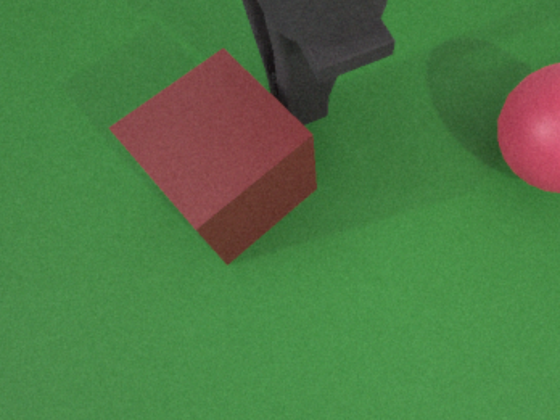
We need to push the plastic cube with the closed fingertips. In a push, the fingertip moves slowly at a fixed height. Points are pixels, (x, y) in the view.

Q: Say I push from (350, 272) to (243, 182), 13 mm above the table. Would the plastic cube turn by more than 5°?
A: No.
